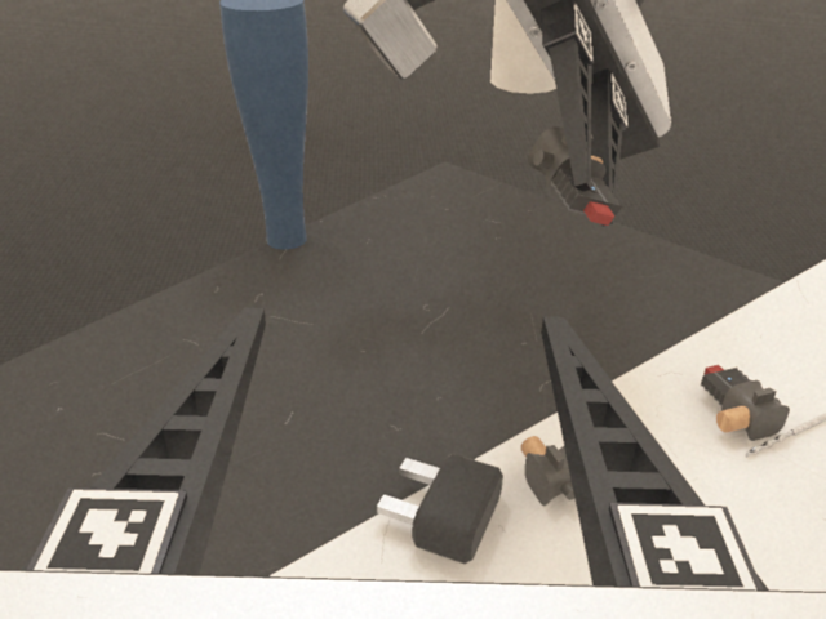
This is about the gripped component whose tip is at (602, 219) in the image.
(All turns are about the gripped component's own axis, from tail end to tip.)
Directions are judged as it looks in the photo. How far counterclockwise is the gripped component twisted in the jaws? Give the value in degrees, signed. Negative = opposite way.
30
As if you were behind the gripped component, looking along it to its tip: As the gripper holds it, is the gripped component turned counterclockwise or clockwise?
clockwise
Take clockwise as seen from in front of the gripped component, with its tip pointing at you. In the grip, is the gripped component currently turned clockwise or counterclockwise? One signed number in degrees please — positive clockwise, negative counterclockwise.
-30
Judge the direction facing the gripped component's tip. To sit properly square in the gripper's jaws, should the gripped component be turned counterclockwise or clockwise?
clockwise
